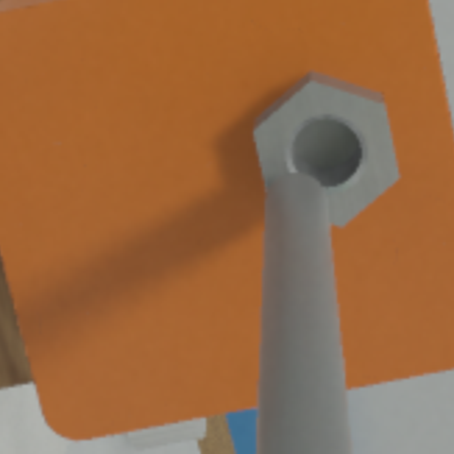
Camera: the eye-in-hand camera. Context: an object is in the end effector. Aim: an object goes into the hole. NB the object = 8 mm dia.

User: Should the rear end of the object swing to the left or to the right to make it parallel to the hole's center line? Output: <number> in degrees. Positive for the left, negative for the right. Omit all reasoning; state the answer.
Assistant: 1
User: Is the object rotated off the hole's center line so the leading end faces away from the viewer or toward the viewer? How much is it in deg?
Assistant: toward, 2°
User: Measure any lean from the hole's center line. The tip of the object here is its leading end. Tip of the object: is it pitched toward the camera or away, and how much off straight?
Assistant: Toward, 2°
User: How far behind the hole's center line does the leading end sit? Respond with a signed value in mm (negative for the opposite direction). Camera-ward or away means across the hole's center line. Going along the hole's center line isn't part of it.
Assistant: 5.3
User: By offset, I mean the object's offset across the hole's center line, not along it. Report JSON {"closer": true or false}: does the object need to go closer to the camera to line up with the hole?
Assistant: {"closer": true}
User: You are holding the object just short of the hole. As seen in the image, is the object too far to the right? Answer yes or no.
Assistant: No
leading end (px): (296, 202)
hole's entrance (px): (326, 154)
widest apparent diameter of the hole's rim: 71 px
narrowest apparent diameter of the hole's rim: 68 px
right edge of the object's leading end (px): (327, 202)
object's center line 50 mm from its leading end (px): (301, 379)
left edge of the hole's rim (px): (291, 154)
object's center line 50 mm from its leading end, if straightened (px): (290, 358)
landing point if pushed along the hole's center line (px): (296, 194)
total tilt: 3°
